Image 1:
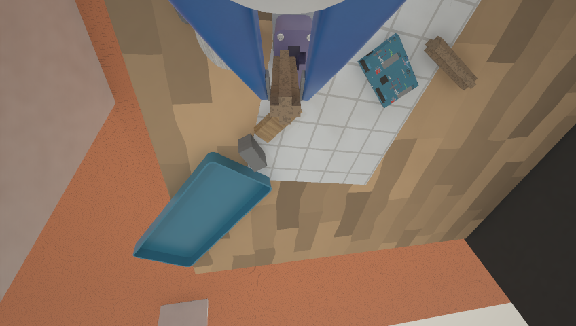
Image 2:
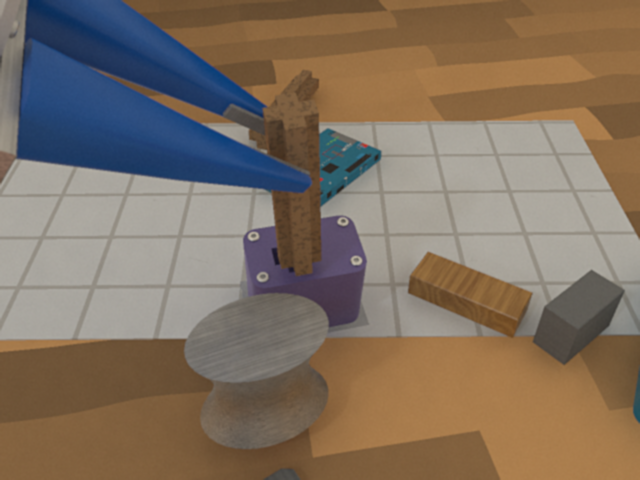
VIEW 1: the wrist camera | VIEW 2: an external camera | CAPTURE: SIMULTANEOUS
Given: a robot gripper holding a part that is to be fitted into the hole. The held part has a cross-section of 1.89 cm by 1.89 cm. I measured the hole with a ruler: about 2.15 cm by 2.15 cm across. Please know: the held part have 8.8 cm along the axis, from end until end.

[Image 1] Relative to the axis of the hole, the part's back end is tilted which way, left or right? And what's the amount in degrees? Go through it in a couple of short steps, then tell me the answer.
Leading end at (284,61)
50 mm back along its center line: (284,85)
If it were straight, that would be at (283,88)
The difference has a component of 1.0 px right
At about 1.38 px/mm, that's 1.0 / 1.38 = 0.7 mm
Its back end leans asin(0.7 / 50) = 1° that way, so its leading end points left
=> Right, 1°

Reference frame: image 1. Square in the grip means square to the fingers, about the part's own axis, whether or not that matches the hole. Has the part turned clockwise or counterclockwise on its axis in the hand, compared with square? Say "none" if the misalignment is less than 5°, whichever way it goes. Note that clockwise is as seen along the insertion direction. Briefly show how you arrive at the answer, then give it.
Across its leading end, its midline runs from (273,61) to (295,61)
Square in the fingers, that would run from (273,61) to (295,61)
So it's rolled about 0°
=> none

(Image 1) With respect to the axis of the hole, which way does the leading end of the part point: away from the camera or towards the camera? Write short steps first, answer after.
If it were straight, the part would be seen about 22° from end-on
It's seen about 19° from end-on
Its back end leans 22 - 19 = 3° towards the camera, so its leading end points away from the camera
=> Away

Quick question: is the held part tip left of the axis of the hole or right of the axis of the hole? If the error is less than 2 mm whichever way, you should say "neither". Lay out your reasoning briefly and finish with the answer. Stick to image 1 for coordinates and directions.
Leading end at (284,61), hole at (293,58)
Gap along the axis ≈ 5.9 mm
Pushed straight in, it lands at (284,58)
Its miss has a component of 9.1 px left
Scale that way ≈ 1.14 px/mm
Offset = 9.1 / 1.14 = 8.0 mm
=> Left

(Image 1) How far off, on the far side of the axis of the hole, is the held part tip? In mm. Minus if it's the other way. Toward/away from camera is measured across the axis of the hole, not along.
0.1
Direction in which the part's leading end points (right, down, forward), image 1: [-0.02, -0.65, 0.76]
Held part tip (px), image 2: (299,258)
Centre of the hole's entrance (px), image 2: (295,253)
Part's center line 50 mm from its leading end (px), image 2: (295,183)
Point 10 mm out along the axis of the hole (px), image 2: (295,239)
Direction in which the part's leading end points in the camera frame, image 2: [0.01, 0.62, 0.78]
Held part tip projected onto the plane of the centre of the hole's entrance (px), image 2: (299,266)

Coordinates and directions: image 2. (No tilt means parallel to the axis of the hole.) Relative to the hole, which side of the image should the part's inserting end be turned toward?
Left

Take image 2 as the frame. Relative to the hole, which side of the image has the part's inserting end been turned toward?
Right
